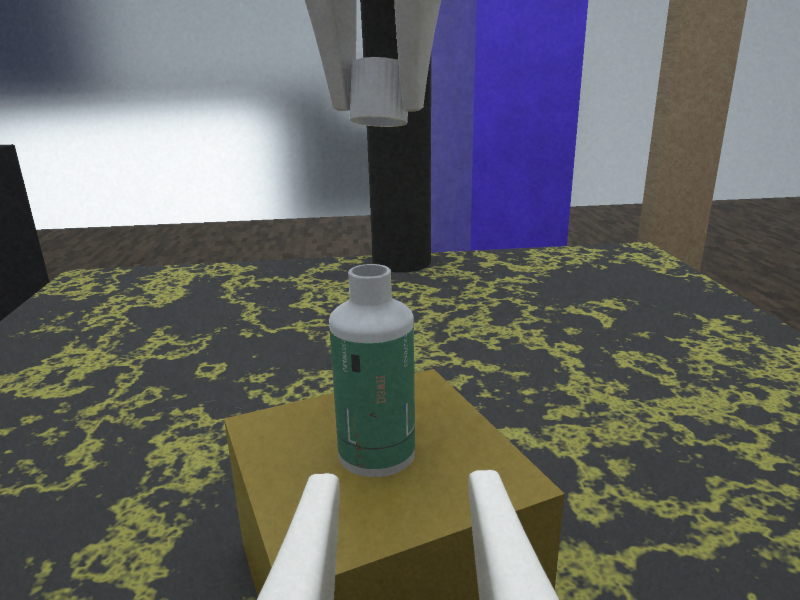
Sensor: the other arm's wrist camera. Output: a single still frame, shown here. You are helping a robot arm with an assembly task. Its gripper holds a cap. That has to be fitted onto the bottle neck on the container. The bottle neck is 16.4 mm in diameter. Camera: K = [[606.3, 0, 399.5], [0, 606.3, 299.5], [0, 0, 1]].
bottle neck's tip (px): (369, 270)
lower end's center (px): (378, 121)
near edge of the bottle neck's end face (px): (369, 277)
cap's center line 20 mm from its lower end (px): (381, 66)
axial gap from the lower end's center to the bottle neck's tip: 53.3 mm
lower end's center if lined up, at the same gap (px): (363, 127)
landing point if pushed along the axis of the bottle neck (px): (382, 256)
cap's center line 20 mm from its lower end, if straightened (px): (376, 64)
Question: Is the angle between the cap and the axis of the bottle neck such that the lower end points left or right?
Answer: left
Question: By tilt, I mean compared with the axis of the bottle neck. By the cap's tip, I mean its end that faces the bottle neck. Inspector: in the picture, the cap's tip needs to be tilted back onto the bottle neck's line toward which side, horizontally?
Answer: Right
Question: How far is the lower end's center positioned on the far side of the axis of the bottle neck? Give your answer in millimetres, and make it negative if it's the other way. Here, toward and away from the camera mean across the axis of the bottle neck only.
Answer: 16.5
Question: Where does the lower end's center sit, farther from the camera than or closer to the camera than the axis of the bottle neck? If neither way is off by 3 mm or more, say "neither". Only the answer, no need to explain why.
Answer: farther
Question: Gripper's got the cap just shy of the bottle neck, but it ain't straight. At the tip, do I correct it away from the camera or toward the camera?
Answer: Away
